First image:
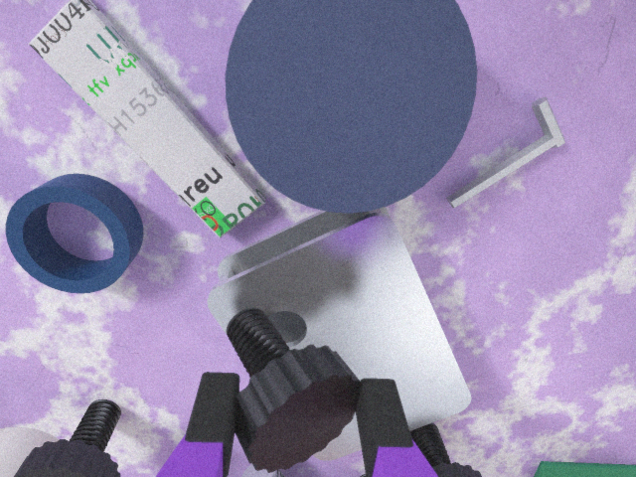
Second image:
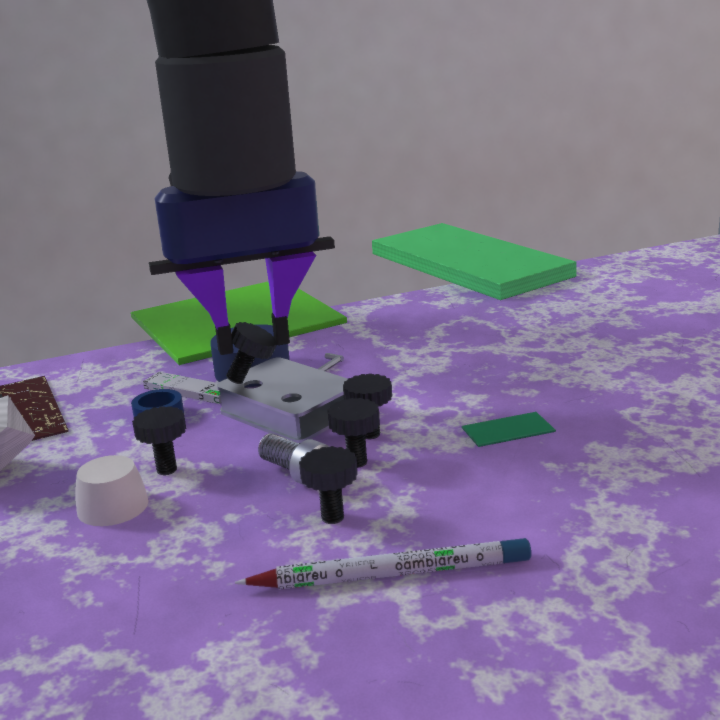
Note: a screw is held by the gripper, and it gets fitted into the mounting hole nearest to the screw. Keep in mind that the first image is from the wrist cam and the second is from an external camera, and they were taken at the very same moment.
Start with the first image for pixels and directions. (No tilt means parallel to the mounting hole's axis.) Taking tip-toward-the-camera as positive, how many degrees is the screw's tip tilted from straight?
7 degrees

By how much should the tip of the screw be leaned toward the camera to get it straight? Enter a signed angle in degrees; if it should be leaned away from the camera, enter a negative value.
-7°

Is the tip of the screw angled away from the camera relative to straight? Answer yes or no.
no

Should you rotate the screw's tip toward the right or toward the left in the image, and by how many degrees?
Toward the right, 30°

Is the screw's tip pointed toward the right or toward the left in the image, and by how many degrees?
Toward the left, 30°

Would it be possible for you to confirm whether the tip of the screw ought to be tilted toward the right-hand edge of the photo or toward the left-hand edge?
It ought to be tilted toward the right-hand edge.

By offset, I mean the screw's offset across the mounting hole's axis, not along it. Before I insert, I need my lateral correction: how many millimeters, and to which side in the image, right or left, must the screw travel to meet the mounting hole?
10.9 mm, right

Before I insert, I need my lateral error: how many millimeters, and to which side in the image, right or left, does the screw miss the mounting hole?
10.9 mm, left

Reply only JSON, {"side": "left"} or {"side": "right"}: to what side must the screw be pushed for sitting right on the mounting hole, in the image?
{"side": "right"}

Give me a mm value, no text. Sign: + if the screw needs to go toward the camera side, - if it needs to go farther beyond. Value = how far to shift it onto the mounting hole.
-3.8

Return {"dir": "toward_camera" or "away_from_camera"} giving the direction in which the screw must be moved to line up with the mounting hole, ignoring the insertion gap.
{"dir": "away_from_camera"}
